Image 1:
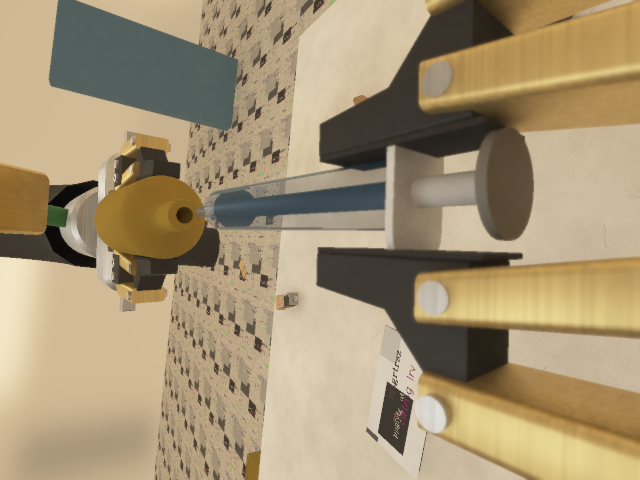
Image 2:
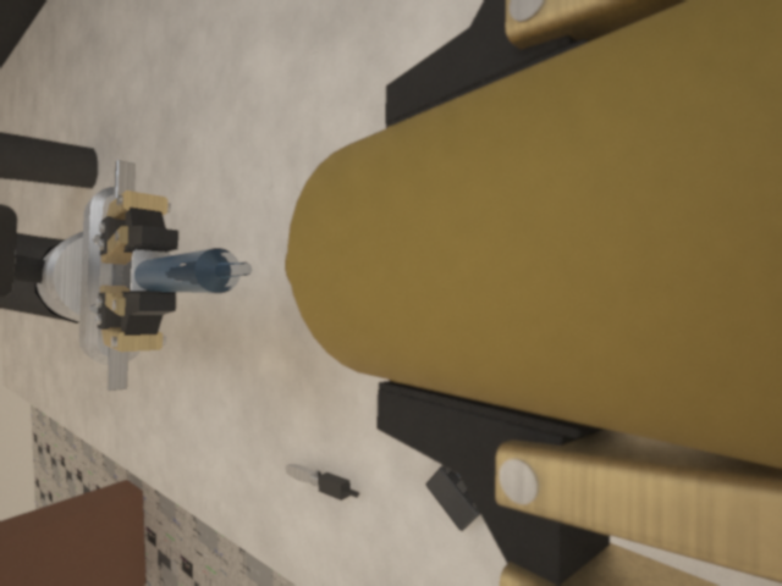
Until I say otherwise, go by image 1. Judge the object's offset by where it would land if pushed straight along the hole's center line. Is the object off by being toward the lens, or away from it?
Toward the lens, 3.7 mm.
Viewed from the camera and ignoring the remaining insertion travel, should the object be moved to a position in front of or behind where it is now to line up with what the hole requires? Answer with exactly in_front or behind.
behind
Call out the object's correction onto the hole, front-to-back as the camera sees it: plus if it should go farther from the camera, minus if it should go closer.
+3.7 mm
